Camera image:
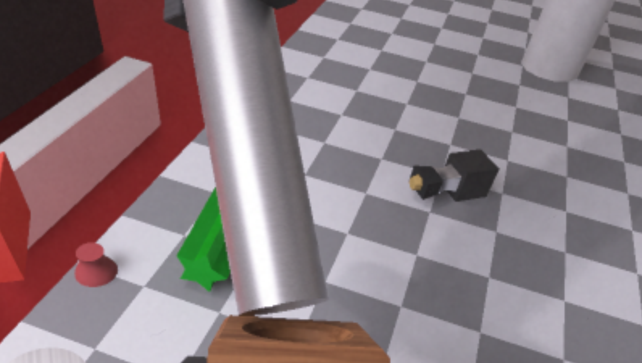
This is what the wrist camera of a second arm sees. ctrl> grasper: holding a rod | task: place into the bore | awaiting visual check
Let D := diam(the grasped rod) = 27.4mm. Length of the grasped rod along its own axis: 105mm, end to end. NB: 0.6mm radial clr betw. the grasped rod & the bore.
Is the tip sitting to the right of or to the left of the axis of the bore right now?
Left
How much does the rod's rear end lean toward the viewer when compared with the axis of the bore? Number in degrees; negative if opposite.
-13
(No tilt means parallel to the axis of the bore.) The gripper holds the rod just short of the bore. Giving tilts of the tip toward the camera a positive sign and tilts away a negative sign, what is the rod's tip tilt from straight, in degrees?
+13°
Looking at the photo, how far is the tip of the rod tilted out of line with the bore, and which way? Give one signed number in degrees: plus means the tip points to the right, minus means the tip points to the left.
14°
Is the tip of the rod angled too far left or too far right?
Too far right
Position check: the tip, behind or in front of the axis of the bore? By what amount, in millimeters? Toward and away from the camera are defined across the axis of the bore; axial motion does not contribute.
Can't tell exactly from this view: somewhere between 4.0 mm in front and 7.0 mm behind. I'd look again from closer, or from another side.
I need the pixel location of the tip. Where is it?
(283, 307)
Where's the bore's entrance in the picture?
(297, 330)
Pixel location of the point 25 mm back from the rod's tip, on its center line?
(268, 227)
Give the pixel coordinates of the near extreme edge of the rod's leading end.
(280, 303)
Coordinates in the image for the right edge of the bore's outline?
(346, 333)
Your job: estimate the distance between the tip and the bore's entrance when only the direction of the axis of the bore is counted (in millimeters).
5.7
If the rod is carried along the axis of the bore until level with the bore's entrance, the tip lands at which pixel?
(282, 326)
